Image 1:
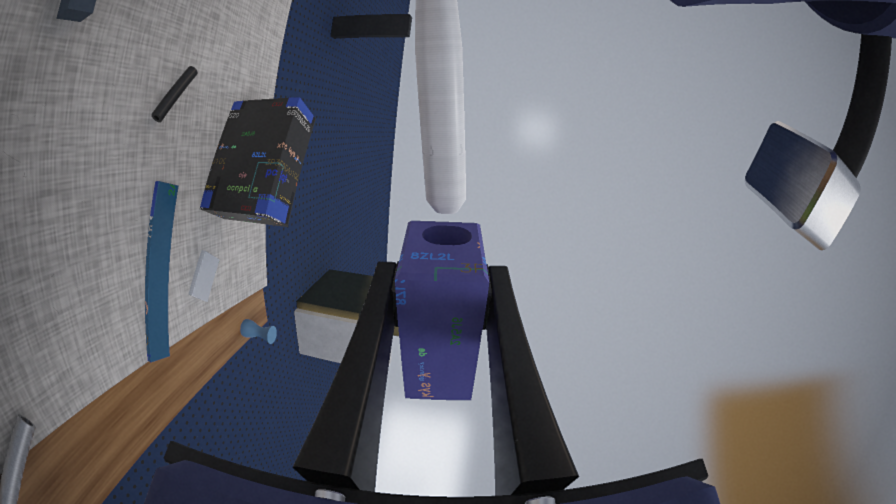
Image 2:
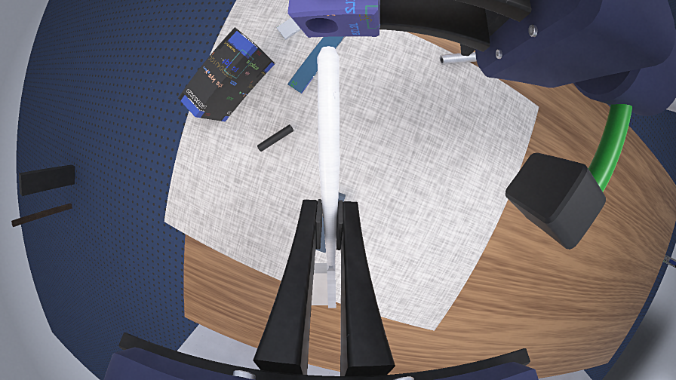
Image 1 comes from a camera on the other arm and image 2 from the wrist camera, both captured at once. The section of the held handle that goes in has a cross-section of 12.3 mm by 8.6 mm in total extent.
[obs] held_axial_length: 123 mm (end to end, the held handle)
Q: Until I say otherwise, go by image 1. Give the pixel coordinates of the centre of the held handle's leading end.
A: (446, 209)
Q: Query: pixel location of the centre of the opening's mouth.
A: (447, 234)
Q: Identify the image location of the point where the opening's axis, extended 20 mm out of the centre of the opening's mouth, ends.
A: (449, 177)
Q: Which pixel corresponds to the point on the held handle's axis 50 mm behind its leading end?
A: (438, 40)
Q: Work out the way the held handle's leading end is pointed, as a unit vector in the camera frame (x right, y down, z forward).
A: [0.04, 0.82, 0.57]
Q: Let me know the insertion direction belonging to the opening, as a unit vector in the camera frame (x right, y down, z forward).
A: [-0.04, 0.84, 0.54]
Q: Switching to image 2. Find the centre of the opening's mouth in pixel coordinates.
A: (322, 26)
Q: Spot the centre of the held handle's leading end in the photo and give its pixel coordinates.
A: (328, 48)
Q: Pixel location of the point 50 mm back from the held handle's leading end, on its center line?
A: (329, 167)
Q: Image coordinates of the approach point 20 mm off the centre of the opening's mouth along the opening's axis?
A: (319, 69)
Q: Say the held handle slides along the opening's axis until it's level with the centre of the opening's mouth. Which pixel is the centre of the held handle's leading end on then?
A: (329, 26)
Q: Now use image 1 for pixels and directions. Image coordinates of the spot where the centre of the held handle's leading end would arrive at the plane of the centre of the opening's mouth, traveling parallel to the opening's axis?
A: (445, 239)
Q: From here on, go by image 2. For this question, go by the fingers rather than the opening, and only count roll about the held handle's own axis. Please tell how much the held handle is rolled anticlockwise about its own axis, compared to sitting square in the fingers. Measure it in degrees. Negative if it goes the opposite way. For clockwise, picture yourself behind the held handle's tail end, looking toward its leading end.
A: 0
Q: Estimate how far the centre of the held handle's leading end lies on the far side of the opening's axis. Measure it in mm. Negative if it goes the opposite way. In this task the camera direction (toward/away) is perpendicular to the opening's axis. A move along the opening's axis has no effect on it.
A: -0.3
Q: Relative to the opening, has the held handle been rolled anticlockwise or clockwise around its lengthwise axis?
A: Clockwise
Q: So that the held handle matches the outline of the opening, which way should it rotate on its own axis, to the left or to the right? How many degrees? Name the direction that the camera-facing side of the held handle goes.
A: Left, 11°
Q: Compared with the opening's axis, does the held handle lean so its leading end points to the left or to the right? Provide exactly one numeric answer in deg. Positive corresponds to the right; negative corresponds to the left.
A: -4
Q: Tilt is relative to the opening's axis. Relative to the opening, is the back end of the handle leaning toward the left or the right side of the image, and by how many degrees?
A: Toward the right side, 4 degrees
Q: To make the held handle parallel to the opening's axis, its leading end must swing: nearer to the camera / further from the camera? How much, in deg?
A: Further, 4°
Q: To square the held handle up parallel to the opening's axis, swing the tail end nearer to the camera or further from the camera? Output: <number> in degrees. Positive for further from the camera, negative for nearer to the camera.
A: -4
